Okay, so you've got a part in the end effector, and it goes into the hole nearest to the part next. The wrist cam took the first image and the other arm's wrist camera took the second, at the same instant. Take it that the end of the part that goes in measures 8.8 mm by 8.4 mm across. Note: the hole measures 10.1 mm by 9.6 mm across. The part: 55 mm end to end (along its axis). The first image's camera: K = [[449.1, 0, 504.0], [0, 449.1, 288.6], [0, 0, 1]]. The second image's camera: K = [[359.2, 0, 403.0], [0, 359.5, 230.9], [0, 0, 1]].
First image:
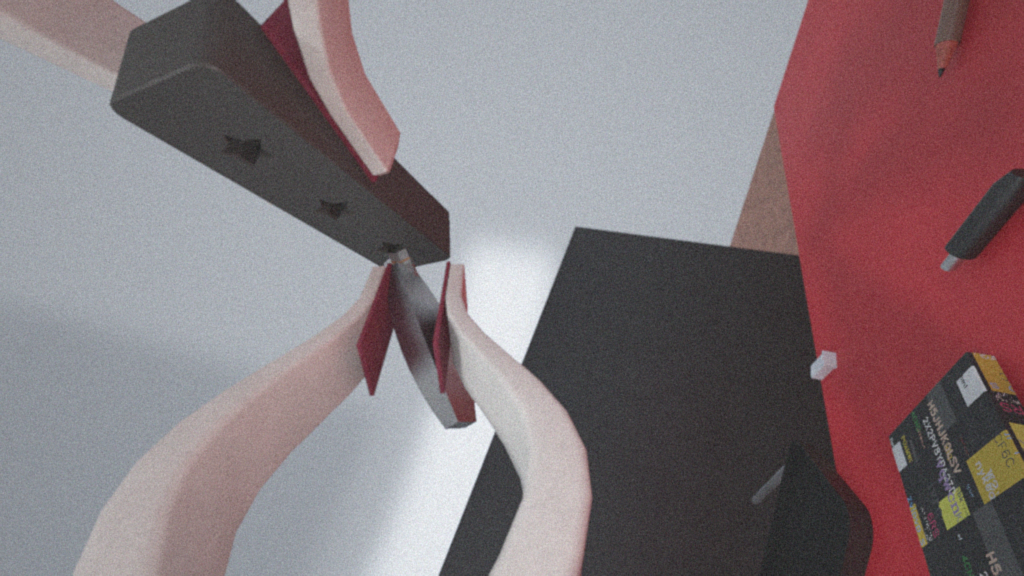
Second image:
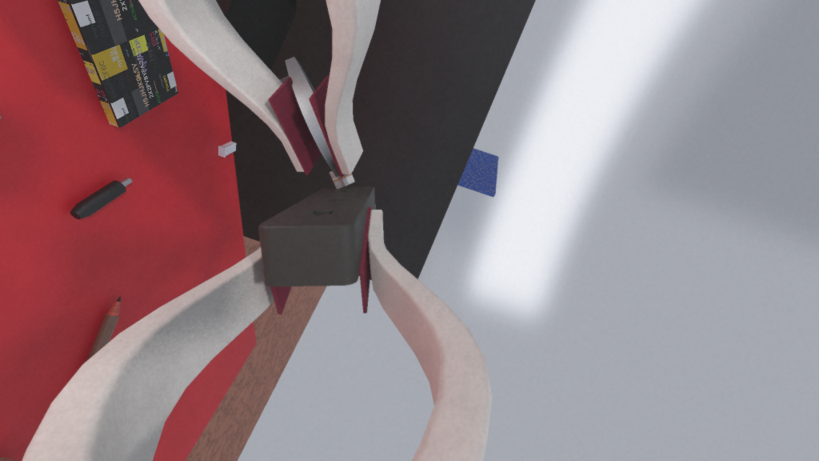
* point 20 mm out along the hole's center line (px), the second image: (344, 144)
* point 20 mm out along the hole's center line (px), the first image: (392, 311)
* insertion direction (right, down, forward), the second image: [0.01, 0.97, 0.23]
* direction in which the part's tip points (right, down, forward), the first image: [-0.40, -0.81, 0.42]
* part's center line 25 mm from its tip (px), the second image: (322, 131)
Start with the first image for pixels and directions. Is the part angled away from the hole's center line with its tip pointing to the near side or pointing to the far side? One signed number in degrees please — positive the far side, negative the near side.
+12
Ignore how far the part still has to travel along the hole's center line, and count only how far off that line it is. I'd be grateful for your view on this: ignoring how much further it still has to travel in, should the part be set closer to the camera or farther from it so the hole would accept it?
closer
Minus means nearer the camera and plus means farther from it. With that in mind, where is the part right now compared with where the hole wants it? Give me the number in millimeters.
+1 mm
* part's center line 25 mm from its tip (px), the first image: (423, 326)
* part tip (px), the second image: (346, 185)
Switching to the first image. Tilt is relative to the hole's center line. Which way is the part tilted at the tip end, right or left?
Left
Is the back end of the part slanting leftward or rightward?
It slants rightward.
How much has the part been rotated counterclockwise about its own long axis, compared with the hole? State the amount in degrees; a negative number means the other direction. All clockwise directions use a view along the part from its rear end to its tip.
+4
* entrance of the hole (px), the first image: (393, 249)
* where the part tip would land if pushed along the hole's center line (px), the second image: (346, 190)
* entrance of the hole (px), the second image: (346, 190)
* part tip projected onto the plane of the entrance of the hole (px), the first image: (397, 251)
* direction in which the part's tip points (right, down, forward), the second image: [0.37, 0.90, 0.22]
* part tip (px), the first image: (397, 257)
